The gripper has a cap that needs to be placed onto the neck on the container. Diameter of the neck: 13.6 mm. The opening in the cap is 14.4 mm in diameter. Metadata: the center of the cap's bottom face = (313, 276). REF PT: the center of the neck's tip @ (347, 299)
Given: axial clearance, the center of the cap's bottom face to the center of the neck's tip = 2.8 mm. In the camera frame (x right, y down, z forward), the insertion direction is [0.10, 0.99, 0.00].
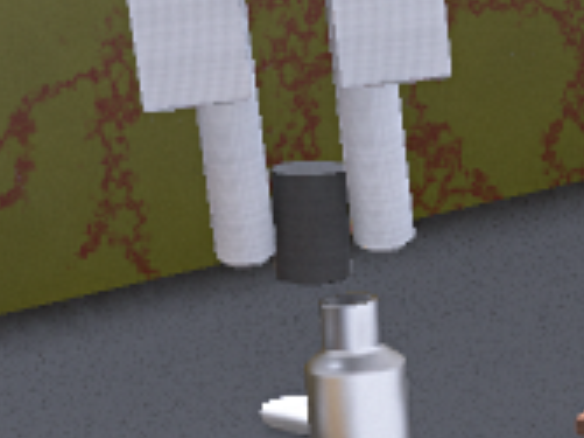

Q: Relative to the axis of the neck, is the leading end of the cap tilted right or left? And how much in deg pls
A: 4 degrees left

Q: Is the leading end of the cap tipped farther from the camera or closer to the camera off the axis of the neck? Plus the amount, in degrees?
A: 3 degrees farther

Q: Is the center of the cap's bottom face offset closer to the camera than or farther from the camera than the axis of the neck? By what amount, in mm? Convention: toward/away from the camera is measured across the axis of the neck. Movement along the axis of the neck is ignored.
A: Hard to tell from this view: probably between 8 mm farther and 24 mm farther. A closer look or another angle would help.

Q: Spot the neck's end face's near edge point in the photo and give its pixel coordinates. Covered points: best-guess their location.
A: (348, 305)

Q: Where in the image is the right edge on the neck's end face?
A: (378, 296)

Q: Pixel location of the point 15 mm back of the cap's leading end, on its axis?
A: (310, 211)

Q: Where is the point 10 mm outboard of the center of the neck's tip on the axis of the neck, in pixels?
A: (343, 254)

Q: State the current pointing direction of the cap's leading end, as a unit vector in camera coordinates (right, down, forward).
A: [0.04, 1.00, 0.05]

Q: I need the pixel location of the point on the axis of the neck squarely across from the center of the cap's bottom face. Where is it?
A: (346, 286)

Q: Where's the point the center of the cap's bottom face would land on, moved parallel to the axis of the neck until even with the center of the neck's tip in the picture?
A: (314, 288)

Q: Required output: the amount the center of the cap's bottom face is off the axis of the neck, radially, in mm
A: 17
